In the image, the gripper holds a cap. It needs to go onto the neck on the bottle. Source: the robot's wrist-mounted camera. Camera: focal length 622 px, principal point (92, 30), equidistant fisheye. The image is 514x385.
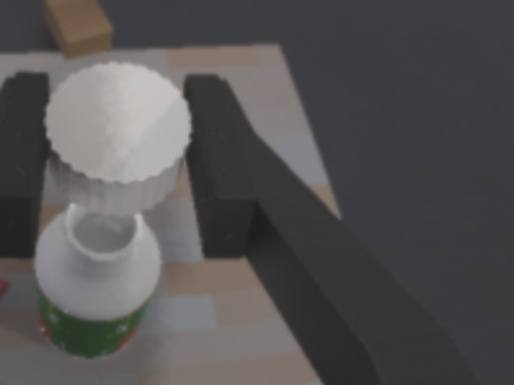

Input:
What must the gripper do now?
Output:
Shift the cap 6.0 mm further from the camera. Then push it straight on.
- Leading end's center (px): (115, 156)
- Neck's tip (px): (103, 223)
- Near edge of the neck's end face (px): (98, 258)
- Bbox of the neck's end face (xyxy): [65, 190, 142, 258]
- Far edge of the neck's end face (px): (109, 191)
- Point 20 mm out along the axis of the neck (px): (109, 188)
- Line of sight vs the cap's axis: 32 degrees
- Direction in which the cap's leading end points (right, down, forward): [-0.02, 0.69, 0.73]
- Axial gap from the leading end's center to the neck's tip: 44.6 mm
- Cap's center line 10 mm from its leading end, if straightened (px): (119, 129)
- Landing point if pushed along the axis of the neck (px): (101, 242)
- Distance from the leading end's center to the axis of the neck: 6.0 mm
